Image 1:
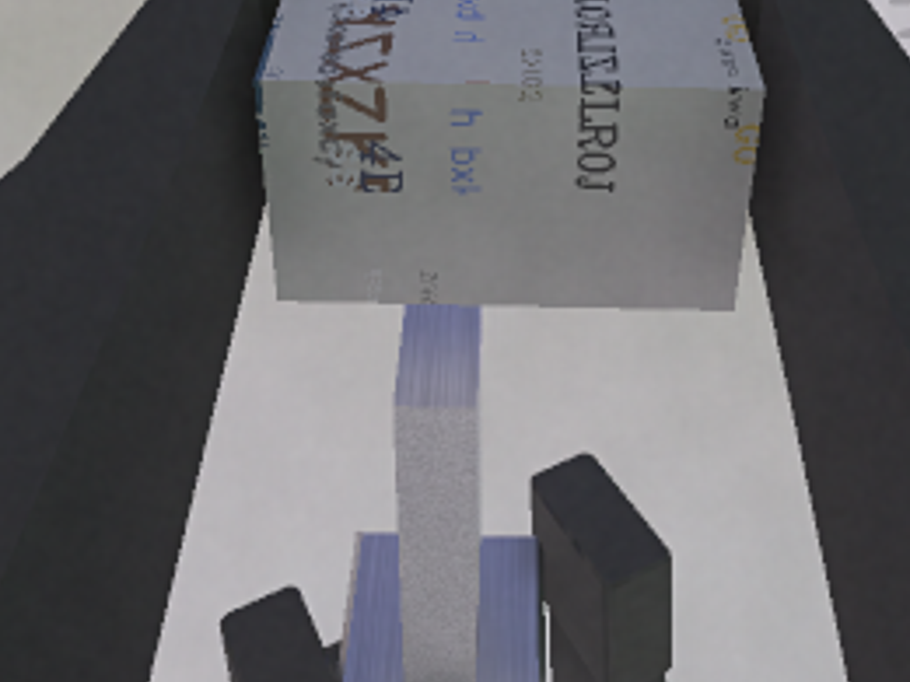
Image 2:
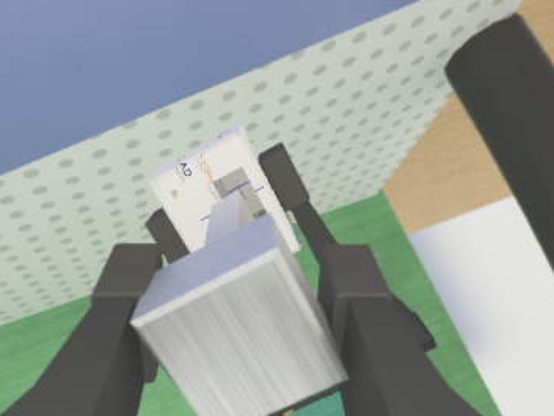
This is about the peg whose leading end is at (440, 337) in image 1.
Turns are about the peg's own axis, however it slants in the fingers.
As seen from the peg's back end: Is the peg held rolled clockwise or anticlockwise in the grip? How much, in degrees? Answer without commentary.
28.6 deg anticlockwise

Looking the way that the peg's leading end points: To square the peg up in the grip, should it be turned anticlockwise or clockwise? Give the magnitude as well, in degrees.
28.6 deg clockwise

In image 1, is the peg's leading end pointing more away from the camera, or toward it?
Toward

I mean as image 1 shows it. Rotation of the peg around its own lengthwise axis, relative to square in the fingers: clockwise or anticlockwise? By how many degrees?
28.6 deg clockwise

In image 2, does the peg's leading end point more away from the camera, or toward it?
Away
